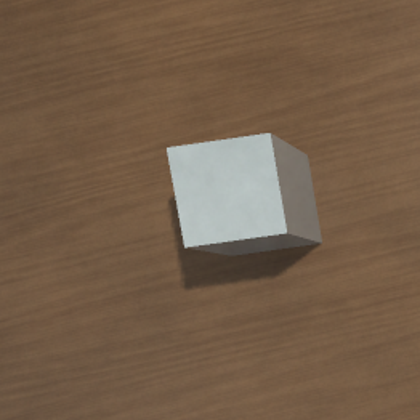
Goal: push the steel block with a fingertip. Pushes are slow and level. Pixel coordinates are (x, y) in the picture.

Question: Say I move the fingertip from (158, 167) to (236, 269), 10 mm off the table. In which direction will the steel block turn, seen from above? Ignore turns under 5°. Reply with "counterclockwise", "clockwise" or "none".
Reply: counterclockwise
